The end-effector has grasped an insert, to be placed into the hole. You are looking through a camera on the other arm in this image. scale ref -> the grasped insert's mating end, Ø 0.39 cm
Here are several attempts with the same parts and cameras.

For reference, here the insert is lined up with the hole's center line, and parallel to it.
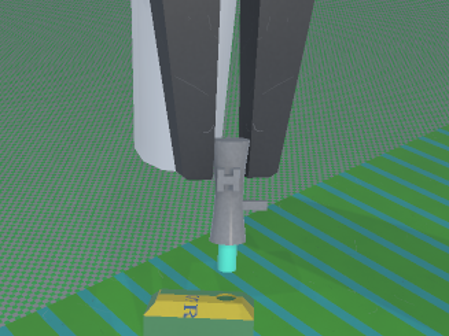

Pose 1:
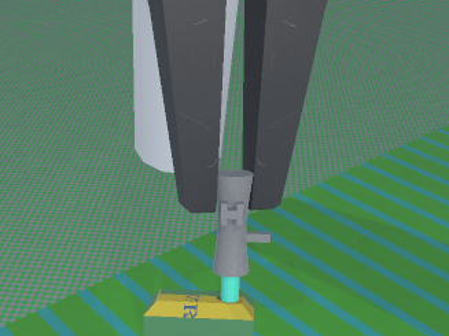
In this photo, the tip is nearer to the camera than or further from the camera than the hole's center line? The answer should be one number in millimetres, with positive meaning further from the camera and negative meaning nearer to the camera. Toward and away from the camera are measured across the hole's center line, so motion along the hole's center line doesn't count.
-1.7

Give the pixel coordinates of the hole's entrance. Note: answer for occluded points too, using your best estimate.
(226, 297)

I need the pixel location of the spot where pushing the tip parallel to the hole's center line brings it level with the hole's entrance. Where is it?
(229, 300)

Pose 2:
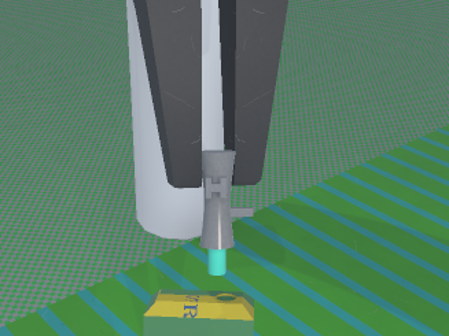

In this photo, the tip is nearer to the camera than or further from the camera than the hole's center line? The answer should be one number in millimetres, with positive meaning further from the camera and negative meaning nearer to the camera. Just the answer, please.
7.3

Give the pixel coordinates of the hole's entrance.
(226, 297)

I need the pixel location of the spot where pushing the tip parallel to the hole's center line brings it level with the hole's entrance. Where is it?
(216, 285)

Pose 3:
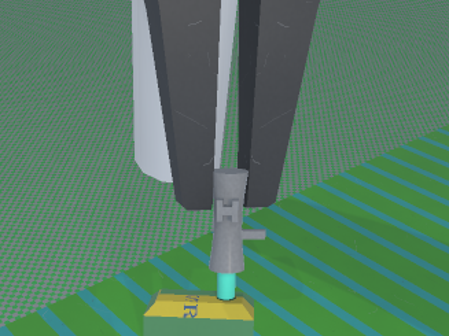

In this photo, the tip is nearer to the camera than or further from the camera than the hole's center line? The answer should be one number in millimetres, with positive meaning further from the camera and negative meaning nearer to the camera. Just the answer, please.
0.0

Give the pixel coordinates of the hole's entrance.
(226, 297)

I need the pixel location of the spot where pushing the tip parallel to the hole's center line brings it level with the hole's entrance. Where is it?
(225, 297)

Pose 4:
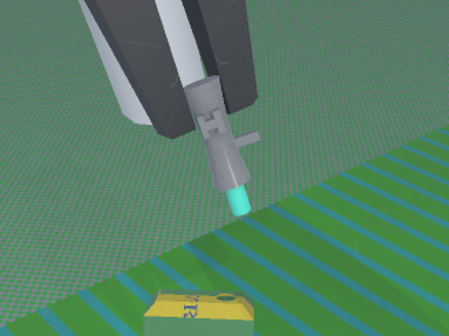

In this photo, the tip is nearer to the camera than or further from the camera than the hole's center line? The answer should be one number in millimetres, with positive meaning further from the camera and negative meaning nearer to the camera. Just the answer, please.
0.9

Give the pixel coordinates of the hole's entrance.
(226, 297)

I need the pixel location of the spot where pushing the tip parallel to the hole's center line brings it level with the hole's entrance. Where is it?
(239, 296)

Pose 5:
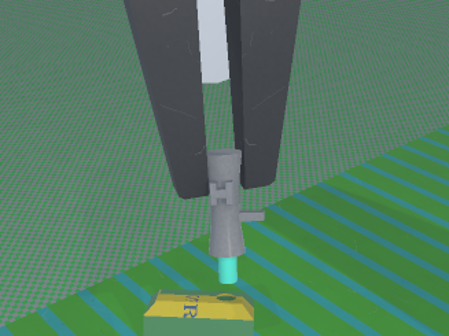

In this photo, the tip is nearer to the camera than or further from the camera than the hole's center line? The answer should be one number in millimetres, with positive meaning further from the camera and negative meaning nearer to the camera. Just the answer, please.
-1.3

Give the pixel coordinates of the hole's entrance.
(226, 297)

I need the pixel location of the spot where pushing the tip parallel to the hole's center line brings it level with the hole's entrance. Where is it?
(227, 299)
